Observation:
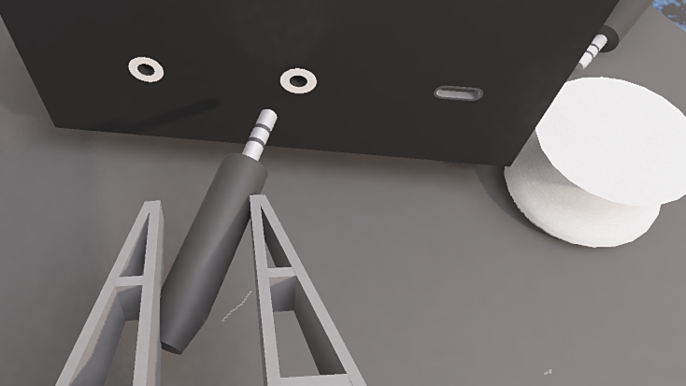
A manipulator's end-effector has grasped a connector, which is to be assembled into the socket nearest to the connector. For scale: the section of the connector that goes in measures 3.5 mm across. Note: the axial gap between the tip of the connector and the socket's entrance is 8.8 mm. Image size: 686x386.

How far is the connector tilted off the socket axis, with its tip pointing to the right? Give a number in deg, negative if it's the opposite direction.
14
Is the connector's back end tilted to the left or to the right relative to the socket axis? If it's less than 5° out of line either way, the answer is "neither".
Left
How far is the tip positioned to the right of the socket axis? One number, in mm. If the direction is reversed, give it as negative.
-5
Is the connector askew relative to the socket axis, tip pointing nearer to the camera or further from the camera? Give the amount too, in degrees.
2° nearer
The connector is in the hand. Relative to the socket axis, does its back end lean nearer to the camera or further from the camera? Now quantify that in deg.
2° further
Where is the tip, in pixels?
[269, 113]
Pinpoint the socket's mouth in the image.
[298, 81]
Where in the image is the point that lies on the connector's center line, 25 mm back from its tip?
[224, 214]
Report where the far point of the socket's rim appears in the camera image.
[297, 87]
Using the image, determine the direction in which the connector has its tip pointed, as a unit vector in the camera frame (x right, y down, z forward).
[0.37, -0.82, 0.44]
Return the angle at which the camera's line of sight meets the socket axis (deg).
49
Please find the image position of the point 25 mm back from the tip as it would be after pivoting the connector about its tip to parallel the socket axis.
[256, 219]
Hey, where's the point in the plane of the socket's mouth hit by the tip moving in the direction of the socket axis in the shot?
[273, 80]
